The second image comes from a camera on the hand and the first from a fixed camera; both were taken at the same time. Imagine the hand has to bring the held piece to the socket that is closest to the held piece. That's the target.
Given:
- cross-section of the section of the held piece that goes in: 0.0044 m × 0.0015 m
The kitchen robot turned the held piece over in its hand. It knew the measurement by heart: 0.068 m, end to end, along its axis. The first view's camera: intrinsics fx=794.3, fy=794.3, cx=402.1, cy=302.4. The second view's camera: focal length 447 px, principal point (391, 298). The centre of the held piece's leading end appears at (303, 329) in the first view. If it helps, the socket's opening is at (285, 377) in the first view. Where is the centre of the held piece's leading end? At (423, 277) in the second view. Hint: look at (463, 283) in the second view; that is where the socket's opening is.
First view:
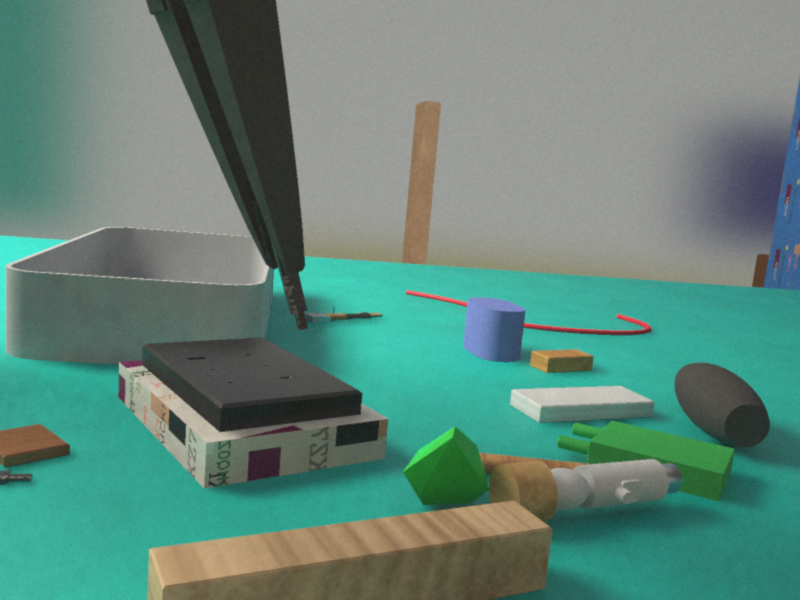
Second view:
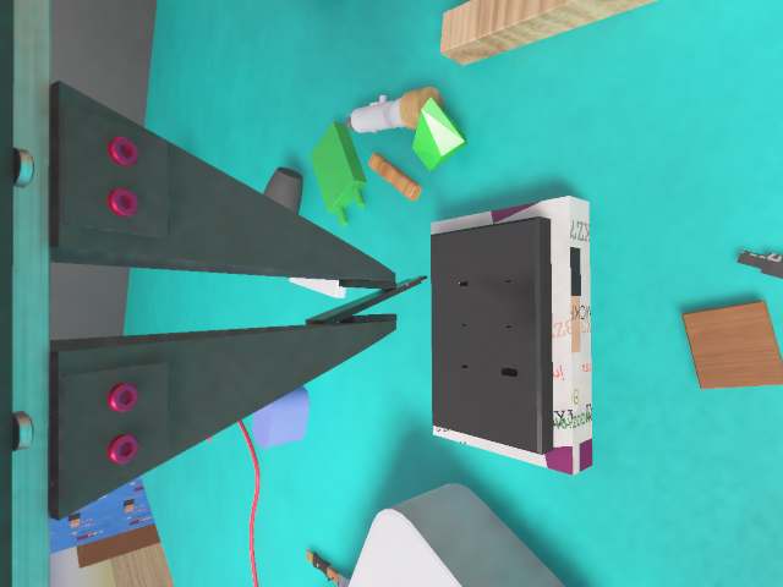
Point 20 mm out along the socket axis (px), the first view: (288, 330)
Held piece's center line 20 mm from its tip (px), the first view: (291, 282)
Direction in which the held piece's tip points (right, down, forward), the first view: [0.23, 0.97, 0.07]
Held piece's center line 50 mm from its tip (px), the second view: (350, 308)
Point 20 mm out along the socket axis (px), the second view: (433, 282)
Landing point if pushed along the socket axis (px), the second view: (454, 278)
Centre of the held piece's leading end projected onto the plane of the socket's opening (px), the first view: (300, 378)
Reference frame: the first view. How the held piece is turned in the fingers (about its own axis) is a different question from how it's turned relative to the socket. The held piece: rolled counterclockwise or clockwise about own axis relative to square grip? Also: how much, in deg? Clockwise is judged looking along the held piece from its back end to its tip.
Hard to tell from this view: probably between 17.0° clockwise and 14.0° counterclockwise. A closer look or another angle would help.
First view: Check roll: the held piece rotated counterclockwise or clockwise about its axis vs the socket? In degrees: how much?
Hard to tell from this view: probably between 12.0° clockwise and 20.0° counterclockwise. I'd look again from closer, or from another side.
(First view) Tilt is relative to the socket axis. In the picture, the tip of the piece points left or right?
right
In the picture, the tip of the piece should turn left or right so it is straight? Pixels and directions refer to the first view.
left
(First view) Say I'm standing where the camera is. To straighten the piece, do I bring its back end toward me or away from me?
Toward
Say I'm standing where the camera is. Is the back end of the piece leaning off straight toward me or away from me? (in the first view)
Away
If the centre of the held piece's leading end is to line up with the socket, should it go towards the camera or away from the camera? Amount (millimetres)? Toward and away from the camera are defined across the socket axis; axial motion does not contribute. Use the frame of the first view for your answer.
Towards, 0.2 mm
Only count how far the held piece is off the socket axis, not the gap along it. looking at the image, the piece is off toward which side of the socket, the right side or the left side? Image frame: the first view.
the right side
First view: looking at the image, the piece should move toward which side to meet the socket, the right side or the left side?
the left side
